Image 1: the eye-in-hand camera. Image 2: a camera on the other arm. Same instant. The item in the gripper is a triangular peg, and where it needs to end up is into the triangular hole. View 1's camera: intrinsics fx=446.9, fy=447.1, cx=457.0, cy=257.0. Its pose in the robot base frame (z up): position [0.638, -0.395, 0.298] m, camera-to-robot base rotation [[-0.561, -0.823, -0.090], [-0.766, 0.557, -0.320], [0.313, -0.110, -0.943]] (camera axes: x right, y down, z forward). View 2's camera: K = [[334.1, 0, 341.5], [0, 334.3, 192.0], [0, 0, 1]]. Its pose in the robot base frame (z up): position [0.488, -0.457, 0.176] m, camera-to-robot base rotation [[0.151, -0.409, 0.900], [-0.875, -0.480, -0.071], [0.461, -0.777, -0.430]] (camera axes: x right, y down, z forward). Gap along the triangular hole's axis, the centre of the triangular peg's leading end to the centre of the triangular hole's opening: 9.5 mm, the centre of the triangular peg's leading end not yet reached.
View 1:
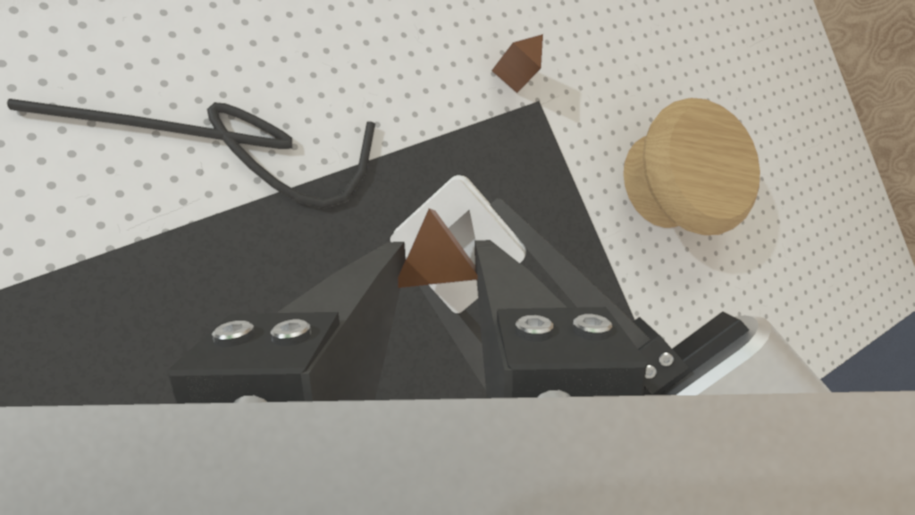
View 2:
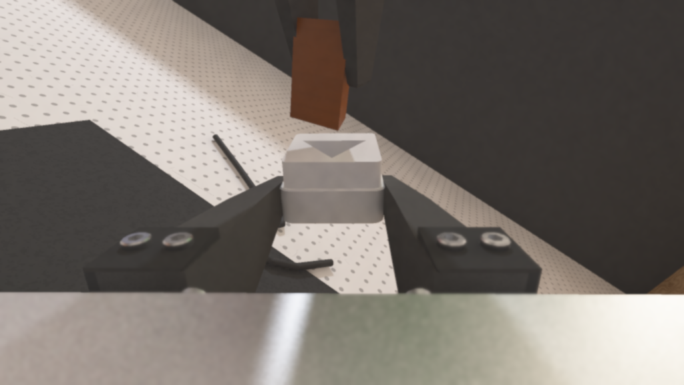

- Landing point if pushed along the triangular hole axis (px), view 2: [325, 143]
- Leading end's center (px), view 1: [439, 250]
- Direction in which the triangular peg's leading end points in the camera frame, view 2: [-0.11, 0.91, 0.41]
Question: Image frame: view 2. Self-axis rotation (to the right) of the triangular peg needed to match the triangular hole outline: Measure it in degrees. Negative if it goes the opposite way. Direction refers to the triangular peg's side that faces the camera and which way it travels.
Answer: -24
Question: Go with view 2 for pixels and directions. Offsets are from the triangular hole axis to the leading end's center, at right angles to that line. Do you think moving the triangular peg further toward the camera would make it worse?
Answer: No
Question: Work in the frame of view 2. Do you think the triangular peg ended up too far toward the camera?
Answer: No
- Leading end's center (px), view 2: [324, 121]
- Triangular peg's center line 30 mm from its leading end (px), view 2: [331, 45]
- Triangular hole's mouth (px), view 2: [333, 145]
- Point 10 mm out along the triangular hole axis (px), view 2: [333, 122]
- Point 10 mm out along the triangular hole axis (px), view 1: [454, 251]
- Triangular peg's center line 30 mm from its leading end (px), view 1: [435, 256]
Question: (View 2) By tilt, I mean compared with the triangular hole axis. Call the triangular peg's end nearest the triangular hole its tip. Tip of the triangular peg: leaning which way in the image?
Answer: Left
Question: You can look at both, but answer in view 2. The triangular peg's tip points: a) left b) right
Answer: a
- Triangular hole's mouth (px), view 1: [456, 247]
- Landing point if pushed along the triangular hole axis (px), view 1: [442, 246]
